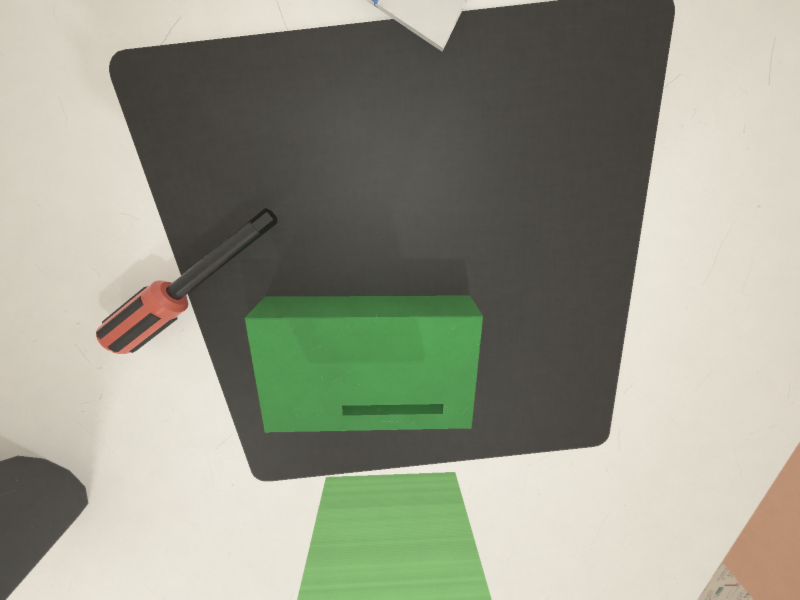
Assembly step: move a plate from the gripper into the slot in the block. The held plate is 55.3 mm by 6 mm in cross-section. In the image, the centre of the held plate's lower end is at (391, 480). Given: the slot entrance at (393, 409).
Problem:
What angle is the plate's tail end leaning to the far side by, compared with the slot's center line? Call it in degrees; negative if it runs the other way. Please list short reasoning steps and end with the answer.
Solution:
Leading end at (391, 480)
30 mm back along its center line: (392, 542)
If it were straight, that would be at (391, 552)
The difference has a component of 8.9 px to the near side
At about 1.92 px/mm, that's 8.9 / 1.92 = 4.6 mm
Its tail end leans asin(4.6 / 30) = 9° that way, so its leading end points to the far side
Answer: -9

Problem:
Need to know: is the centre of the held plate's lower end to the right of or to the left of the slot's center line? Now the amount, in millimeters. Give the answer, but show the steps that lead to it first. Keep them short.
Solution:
Leading end at (391, 480), slot at (393, 409)
Gap along the axis ≈ 46.5 mm
Pushed straight in, it lands at (390, 409)
Its miss has a component of 2.4 px left
Scale that way ≈ 1.8 px/mm
Offset = 2.4 / 1.8 = 1.3 mm
Answer: Left, 1.3 mm
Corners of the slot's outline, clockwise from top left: (342, 405), (443, 404), (442, 413), (342, 415)
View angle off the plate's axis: 40 degrees
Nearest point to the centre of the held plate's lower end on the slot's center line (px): (394, 480)
